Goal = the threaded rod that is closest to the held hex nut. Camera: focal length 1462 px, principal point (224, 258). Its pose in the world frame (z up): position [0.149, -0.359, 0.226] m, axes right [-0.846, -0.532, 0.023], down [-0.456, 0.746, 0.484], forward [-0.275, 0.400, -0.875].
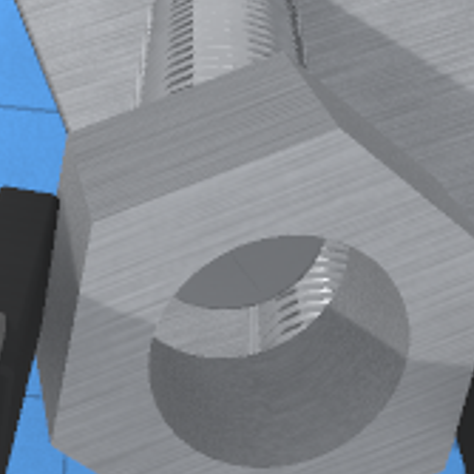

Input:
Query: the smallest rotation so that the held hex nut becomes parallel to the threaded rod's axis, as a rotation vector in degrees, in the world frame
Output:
[-4, 11, 1]

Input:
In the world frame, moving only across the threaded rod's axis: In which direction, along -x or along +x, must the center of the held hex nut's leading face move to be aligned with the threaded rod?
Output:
+x

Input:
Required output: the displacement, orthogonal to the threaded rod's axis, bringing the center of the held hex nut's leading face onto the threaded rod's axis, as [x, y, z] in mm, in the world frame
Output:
[0.8, 0.7, 0.0]

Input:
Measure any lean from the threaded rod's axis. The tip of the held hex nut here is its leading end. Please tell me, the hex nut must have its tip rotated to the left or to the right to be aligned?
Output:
To the right.

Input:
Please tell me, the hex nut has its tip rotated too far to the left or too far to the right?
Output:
Too far to the left.

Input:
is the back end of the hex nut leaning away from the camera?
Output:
yes

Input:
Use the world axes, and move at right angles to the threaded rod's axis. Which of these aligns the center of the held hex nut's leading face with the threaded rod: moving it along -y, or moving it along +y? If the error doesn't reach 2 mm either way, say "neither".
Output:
neither

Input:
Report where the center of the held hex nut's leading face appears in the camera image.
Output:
(234, 255)

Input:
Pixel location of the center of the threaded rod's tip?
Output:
(224, 218)

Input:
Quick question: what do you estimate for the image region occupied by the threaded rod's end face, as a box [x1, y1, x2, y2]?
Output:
[124, 124, 323, 307]

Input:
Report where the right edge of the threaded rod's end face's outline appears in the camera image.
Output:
(324, 217)

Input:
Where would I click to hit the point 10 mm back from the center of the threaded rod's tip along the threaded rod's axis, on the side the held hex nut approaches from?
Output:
(224, 257)

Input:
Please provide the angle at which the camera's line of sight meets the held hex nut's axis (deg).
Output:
29°

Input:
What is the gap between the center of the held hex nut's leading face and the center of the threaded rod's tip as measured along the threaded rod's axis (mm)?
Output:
9.9 mm

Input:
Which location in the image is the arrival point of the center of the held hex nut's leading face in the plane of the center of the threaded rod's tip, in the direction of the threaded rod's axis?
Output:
(234, 217)
